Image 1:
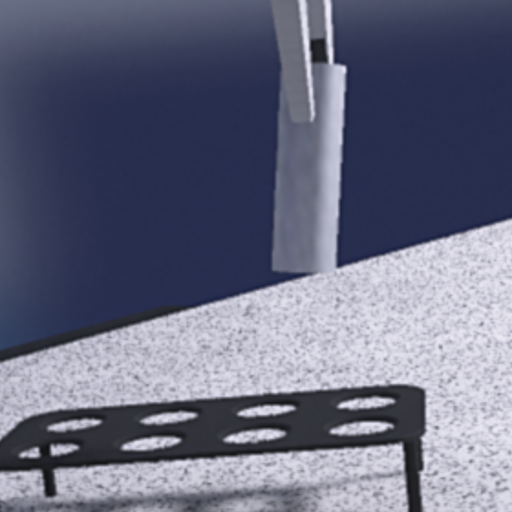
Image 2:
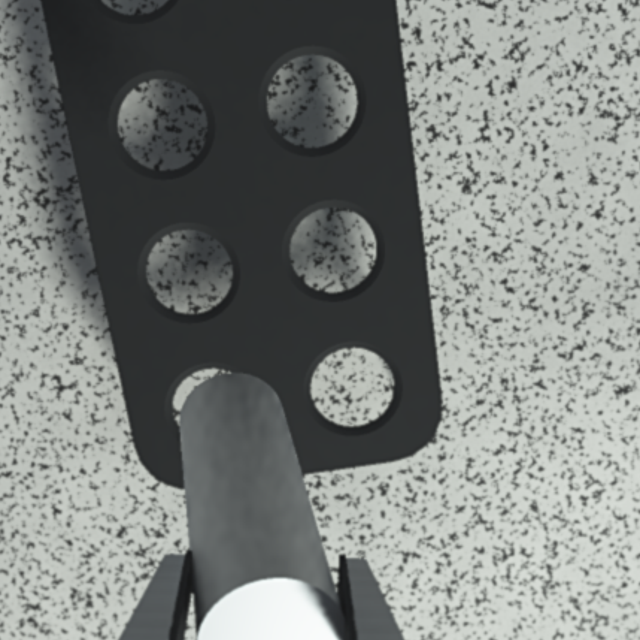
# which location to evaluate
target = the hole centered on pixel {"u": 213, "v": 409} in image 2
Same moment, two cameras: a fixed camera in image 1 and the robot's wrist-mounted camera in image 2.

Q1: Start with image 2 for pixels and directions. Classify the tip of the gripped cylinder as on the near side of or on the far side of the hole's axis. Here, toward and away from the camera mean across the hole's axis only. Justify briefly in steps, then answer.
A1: Image 2: leading end at (231, 420), hole at (213, 409)
Image 1: leading end at (303, 271), hole at (361, 424)
Let g be the gap along the axis, d the offset away from image 2's camera, and s the offset to the right in image 2
s ≈ 4.4 mm
In image 2 it looks 1.4 mm out along the axis: 0.35 g + 0.94 d - 0.02 s = 1.4
In image 1 it looks 53.0 mm out along the axis: 0.97 g - 0.09 d + 0.23 s = 53.0
Solving: g = 51.9 mm, d = -17.8 mm
So: Near side
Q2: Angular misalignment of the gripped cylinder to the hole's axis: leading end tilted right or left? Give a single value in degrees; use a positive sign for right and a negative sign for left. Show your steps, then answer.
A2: Leading end at (231, 420)
50 mm back along its center line: (258, 565)
If it were straight, that would be at (217, 534)
The difference has a component of 46.7 px right
At about 6.41 px/mm, that's 46.7 / 6.41 = 7.3 mm
Its rear end leans asin(7.3 / 50) = 8° that way, so its leading end points left
So: -8
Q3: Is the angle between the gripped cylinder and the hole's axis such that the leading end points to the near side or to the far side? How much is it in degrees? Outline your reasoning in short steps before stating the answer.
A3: Leading end at (231, 420)
50 mm back along its center line: (258, 565)
If it were straight, that would be at (217, 534)
The difference has a component of 27.6 px to the far side
At about 5.81 px/mm, that's 27.6 / 5.81 = 4.8 mm
Its rear end leans asin(4.8 / 50) = 6° that way, so its leading end points to the near side
So: Near side, 6°
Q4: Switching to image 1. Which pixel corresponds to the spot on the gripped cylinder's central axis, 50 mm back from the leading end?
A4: (310, 121)
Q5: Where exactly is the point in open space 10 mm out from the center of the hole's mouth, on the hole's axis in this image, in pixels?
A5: (358, 395)
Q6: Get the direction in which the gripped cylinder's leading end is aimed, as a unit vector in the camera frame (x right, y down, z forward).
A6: [-0.04, 0.99, 0.12]
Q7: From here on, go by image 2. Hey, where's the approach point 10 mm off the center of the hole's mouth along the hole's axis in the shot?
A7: (211, 423)
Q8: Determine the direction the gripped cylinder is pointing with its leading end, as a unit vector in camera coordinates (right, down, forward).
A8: [-0.13, -0.38, 0.91]
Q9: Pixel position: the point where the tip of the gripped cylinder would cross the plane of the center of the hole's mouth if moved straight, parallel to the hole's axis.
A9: (241, 348)
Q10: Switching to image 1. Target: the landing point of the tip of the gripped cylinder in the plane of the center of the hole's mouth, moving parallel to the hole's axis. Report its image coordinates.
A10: (318, 420)
